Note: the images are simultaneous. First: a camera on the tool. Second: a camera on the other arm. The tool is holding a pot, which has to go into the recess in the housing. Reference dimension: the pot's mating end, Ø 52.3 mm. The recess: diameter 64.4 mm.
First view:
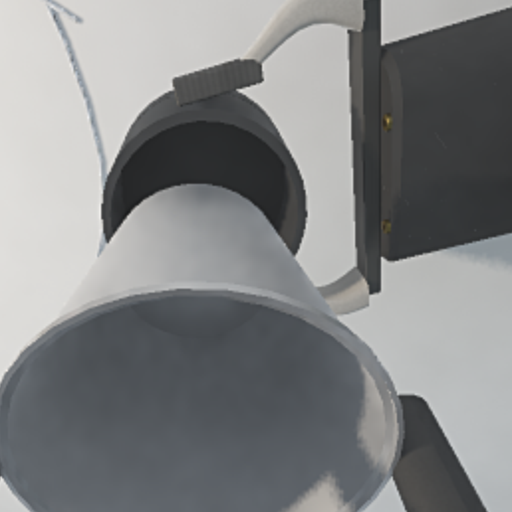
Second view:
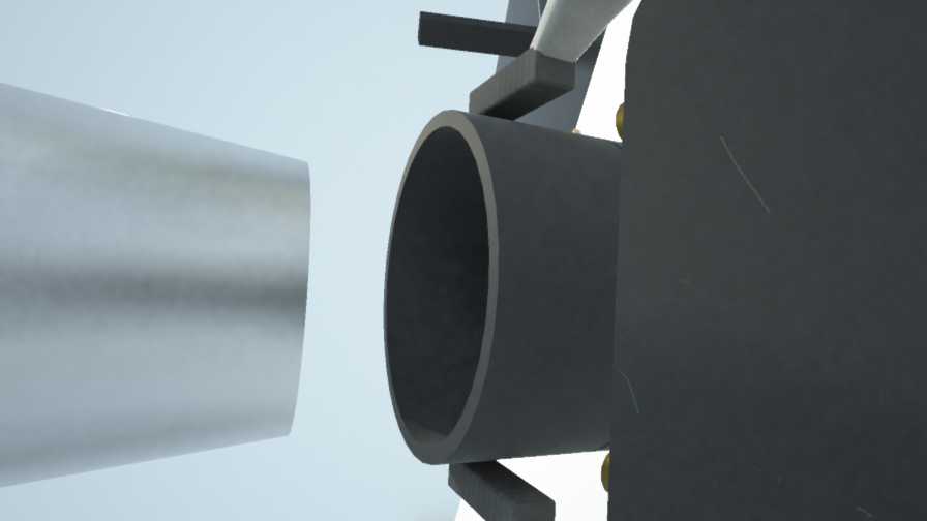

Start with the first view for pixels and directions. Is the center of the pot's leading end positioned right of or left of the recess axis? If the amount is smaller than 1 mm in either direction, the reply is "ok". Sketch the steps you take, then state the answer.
Leading end at [196, 269], recess at [204, 224]
Gap along the axis ≈ 25.1 mm
Pushed straight in, it lands at [196, 236]
Its miss has a component of 7.8 px left
Scale that way ≈ 2.87 px/mm
Offset = 7.8 / 2.87 = 2.7 mm
=> Left
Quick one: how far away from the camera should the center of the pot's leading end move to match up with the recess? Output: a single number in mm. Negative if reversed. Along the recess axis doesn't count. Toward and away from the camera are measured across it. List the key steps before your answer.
The first view: leading end at [196, 269], recess at [204, 224]
The second view: leading end at [294, 295], recess at [423, 283]
Let g be the gap along the axis, d the offset away from the first view's camera, and s the offset to the right in the first view
s ≈ -2.7 mm
In the first view it looks 13.5 mm out along the axis: 0.37 g + 0.93 d + 0.02 s = 13.5
In the second view it looks 25.0 mm out along the axis: 0.95 g + 0.07 d - 0.29 s = 25.0
Solving: g = 25.2 mm, d = 4.6 mm
=> -4.6
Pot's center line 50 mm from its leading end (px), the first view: [196, 370]
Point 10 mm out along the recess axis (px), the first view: [204, 235]
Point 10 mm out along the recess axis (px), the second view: [376, 280]
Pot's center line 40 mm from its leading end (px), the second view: [43, 285]
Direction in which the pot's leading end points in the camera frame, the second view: [0.93, 0.07, 0.37]
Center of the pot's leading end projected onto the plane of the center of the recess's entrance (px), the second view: [417, 300]
